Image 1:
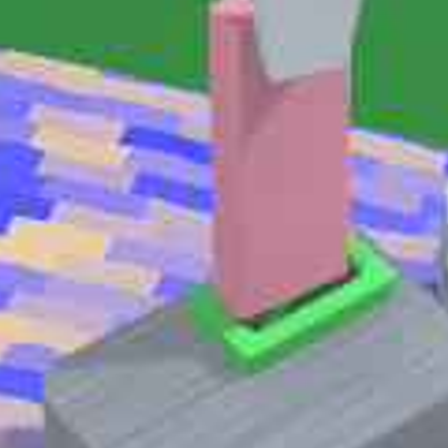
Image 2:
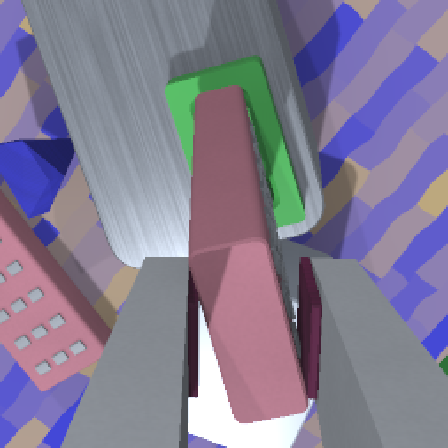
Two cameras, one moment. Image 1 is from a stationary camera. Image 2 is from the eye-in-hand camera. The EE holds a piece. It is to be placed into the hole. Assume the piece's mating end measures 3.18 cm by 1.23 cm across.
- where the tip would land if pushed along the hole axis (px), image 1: [281, 289]
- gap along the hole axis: 2.1 mm
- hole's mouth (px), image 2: [235, 154]
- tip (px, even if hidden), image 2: [231, 146]

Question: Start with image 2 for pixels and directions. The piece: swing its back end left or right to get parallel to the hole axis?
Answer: left

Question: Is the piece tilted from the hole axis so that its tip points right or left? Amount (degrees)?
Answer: 6° left

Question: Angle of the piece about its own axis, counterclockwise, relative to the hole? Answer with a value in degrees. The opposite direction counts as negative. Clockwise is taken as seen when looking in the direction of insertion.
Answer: -3

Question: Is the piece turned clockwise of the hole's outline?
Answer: Yes.
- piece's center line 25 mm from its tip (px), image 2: [235, 183]
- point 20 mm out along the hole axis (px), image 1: [293, 226]
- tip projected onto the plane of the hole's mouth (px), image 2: [232, 143]
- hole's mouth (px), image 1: [291, 284]

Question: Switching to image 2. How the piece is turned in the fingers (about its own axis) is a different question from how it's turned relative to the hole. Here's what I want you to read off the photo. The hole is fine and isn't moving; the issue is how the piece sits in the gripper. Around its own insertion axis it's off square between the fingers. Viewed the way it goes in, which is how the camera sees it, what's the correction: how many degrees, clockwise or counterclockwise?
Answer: 14 degrees clockwise
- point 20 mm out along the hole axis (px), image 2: [230, 182]
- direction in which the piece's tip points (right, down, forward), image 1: [0.02, 0.83, 0.56]
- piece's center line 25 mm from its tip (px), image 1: [280, 203]
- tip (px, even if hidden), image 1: [281, 283]

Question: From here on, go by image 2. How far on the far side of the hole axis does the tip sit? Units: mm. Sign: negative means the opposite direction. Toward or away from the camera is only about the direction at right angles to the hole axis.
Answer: -2.8

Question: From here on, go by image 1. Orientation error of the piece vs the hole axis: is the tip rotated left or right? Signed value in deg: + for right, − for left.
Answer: 1

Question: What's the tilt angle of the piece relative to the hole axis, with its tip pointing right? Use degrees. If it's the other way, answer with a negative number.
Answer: 1

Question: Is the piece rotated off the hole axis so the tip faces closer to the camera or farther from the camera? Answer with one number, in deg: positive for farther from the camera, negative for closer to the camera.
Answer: -5

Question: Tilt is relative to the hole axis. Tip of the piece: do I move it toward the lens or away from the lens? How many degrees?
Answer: Away from the lens, 5°
